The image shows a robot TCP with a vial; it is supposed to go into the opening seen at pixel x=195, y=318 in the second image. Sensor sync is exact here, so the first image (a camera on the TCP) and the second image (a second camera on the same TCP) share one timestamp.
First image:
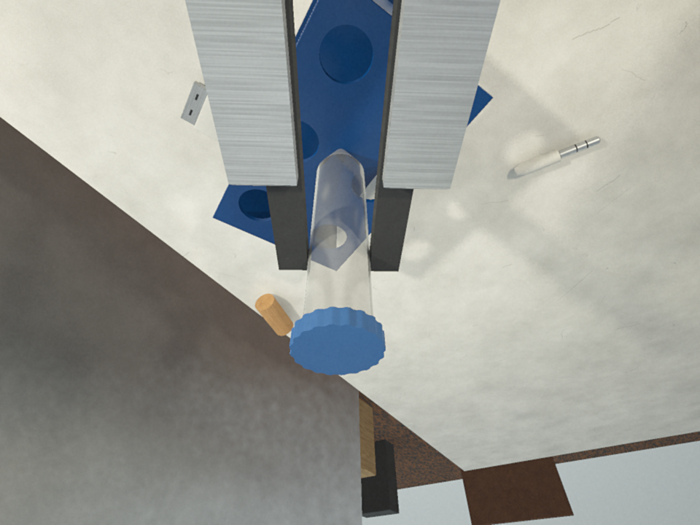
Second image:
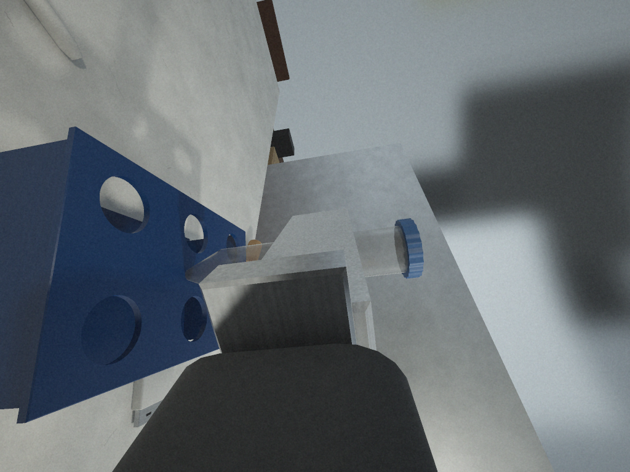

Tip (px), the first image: (340, 153)
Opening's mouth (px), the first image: (296, 142)
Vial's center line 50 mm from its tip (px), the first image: (340, 201)
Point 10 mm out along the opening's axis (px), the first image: (294, 150)
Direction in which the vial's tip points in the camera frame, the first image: [-0.01, -0.71, 0.70]
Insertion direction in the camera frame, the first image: [-0.01, -0.71, 0.70]
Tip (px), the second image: (188, 274)
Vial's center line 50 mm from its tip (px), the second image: (264, 265)
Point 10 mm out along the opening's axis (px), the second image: (209, 316)
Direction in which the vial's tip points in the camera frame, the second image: [-0.99, 0.13, 0.11]
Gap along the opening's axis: 0 mm
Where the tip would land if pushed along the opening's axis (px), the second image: (188, 274)
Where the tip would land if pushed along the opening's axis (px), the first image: (340, 153)
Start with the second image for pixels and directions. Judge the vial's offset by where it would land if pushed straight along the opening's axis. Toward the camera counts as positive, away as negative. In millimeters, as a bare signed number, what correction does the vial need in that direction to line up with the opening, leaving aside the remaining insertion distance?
-6
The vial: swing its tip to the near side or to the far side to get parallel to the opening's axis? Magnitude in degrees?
0°
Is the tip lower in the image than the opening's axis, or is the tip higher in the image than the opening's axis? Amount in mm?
Higher, 27 mm
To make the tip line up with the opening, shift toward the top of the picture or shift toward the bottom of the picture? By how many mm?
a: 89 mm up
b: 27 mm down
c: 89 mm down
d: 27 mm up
b
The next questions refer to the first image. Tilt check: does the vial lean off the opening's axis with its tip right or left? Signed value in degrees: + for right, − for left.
0
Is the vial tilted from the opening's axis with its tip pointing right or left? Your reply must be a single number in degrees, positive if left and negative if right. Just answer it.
0
